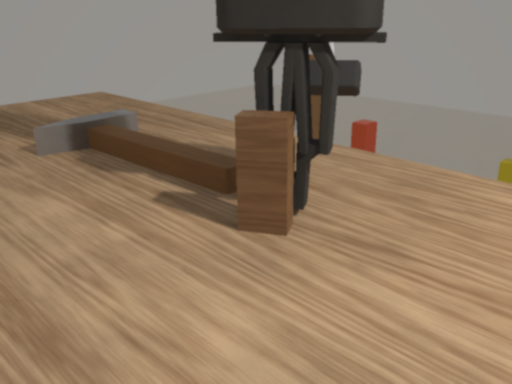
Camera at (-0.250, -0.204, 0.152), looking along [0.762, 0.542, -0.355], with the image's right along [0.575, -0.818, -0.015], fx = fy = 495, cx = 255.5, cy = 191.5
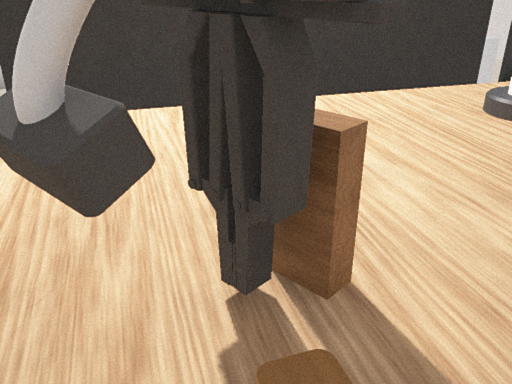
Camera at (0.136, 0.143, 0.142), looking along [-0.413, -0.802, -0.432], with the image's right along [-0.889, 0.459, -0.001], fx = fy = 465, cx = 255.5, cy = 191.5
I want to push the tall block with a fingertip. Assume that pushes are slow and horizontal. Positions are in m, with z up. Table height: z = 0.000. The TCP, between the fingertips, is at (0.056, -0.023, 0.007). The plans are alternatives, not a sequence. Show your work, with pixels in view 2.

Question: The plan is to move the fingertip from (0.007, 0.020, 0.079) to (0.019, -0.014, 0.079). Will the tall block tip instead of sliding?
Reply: Center of mass: (314, 202)
Path: (408, 150) to (329, 130)
The push is 0.079 m up, and the edge of the base is 0.018 m past the center of mass.
Tipping takes table friction over about 0.2, and most tables have more.
Answer: Yes

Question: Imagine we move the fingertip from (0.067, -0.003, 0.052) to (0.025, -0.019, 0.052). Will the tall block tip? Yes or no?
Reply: Center of mass: (314, 202)
Path: (241, 221) to (309, 185)
The push is 0.052 m up, and the edge of the base is 0.010 m past the center of mass.
Tipping takes table friction over about 0.2, and most tables have more.
Answer: Yes
